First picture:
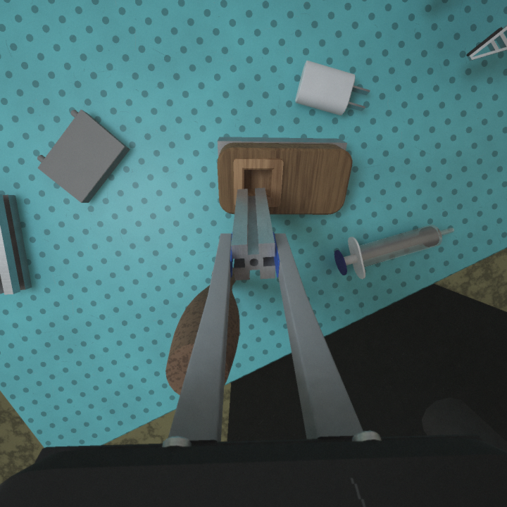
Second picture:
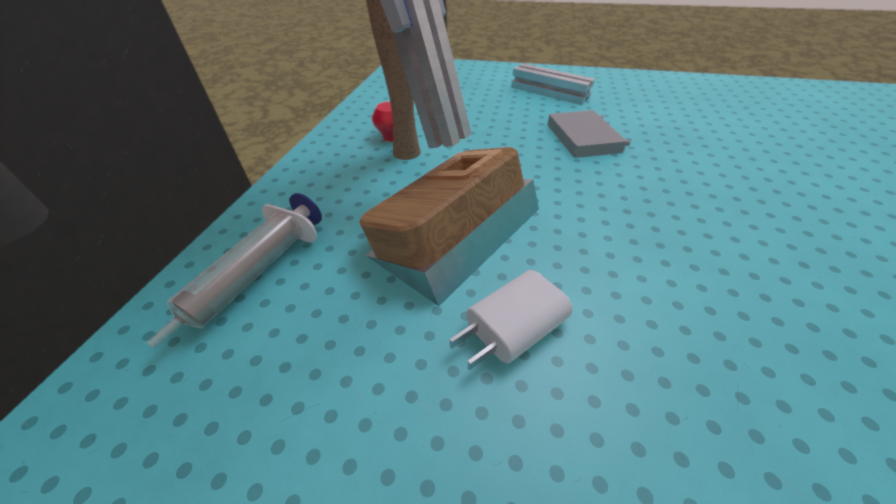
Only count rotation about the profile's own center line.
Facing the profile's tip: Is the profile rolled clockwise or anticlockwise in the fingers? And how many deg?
clockwise, 4 deg
